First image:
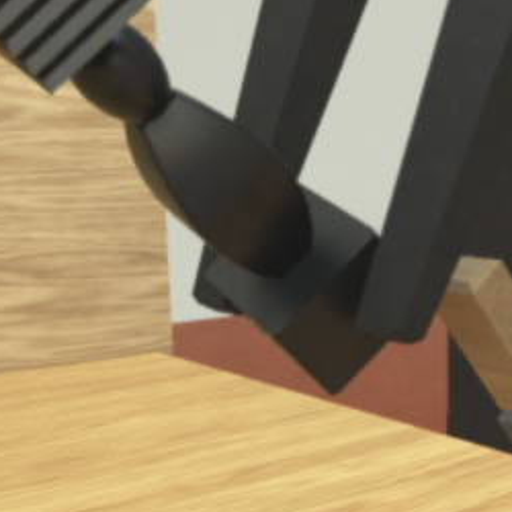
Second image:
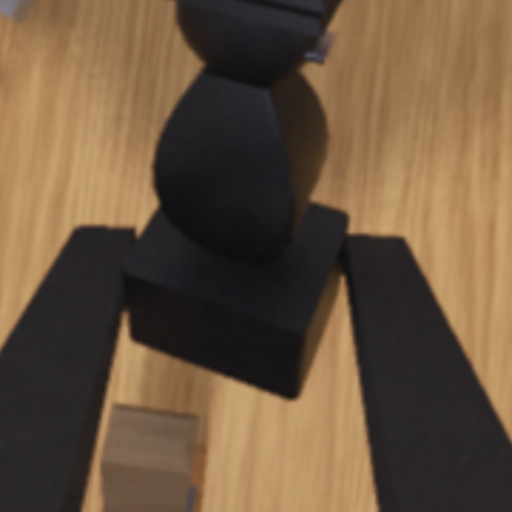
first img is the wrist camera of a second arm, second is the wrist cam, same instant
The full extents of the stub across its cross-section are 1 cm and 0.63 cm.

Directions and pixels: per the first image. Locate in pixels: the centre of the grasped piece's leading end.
x=342, y=316
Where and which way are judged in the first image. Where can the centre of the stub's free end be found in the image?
x=456, y=267
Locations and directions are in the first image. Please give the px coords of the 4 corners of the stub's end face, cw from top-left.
x=444, y=255, x=485, y=259, x=468, y=281, x=427, y=275
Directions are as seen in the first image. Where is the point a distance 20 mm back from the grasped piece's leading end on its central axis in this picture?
x=247, y=213
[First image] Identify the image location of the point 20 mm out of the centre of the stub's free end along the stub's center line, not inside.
x=379, y=143
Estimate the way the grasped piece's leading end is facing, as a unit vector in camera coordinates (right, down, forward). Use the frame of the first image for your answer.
[0.49, 0.56, 0.67]
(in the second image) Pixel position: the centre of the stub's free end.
x=151, y=433
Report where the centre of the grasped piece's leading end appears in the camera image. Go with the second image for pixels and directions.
x=237, y=311
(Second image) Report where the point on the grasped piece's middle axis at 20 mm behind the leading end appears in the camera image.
x=241, y=193
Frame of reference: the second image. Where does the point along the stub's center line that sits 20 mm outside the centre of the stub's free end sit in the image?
x=155, y=351
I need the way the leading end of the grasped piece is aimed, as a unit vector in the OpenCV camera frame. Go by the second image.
[-0.03, 0.79, 0.61]
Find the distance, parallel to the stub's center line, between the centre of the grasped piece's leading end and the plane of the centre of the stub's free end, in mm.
3 mm
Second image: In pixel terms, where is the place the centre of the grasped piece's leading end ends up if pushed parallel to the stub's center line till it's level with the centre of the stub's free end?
x=234, y=325
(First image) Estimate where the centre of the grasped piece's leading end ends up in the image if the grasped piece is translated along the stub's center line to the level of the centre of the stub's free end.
x=356, y=335
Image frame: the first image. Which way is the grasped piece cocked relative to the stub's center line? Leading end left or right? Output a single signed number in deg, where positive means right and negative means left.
4
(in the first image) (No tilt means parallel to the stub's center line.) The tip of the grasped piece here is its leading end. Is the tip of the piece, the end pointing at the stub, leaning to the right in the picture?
Yes
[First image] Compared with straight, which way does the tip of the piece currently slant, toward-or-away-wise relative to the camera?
Away from the camera
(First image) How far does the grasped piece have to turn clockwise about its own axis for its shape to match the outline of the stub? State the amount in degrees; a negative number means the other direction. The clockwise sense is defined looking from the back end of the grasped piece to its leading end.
-16
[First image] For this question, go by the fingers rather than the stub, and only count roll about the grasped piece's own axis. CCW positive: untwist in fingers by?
+20°
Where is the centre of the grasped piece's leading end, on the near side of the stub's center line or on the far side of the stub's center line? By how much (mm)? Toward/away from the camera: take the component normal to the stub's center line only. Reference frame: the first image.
0 mm
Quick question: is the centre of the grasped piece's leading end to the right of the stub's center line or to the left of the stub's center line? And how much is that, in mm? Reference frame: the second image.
8 mm right
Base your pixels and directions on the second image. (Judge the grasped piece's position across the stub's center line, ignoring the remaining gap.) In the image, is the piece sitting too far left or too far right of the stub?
Right
